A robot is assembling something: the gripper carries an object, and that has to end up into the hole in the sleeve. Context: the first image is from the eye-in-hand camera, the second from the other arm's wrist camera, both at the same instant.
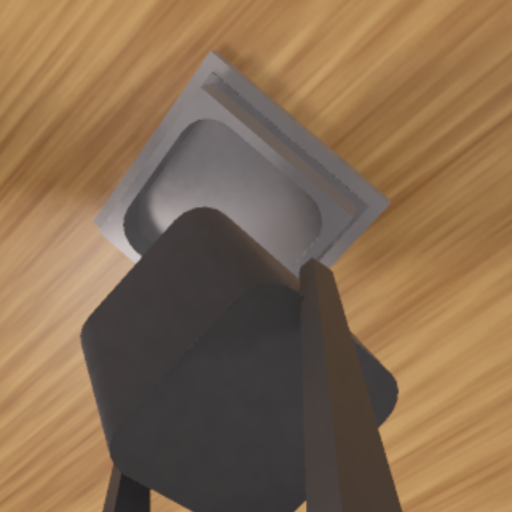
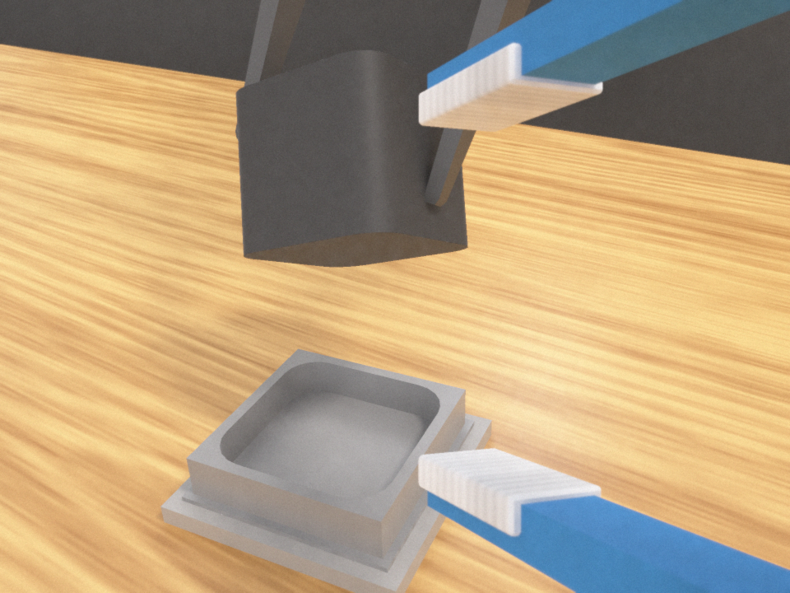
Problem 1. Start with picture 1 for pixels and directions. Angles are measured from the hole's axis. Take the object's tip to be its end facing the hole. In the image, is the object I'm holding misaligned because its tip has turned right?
No
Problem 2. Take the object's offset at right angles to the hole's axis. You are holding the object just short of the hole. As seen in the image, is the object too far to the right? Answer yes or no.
Yes
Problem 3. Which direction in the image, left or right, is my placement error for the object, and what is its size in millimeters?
Right, 9 mm
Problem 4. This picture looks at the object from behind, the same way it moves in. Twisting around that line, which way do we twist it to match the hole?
Counterclockwise.
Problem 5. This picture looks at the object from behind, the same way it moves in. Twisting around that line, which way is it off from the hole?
Clockwise.
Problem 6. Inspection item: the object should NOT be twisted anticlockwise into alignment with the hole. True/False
False
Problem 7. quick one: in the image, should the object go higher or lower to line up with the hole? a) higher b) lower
a
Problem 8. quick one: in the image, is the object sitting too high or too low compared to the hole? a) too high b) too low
b
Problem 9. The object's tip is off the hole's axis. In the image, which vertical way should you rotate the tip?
Down
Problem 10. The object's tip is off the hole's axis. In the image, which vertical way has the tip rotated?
Up
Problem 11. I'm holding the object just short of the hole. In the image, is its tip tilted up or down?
Up
